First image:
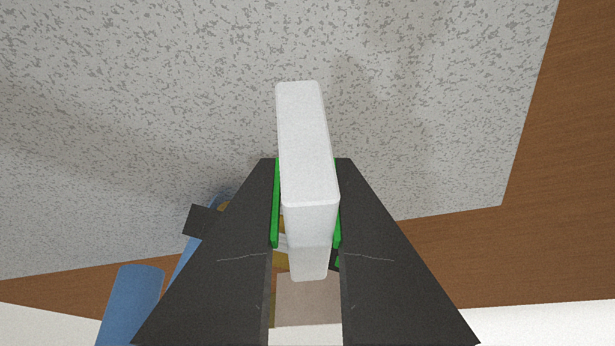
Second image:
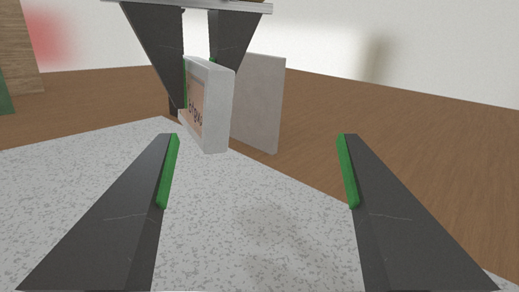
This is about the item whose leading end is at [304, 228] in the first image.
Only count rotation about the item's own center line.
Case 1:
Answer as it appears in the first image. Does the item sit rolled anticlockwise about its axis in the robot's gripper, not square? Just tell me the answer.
Yes
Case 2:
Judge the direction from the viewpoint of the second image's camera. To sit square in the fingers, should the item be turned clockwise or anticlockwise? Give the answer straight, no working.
Anticlockwise
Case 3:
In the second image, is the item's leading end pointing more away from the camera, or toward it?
Toward
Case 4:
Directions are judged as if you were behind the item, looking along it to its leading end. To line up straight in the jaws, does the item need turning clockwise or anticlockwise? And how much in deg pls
5 degrees clockwise
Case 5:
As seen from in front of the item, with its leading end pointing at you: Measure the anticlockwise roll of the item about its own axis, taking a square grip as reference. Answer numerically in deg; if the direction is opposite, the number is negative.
-5
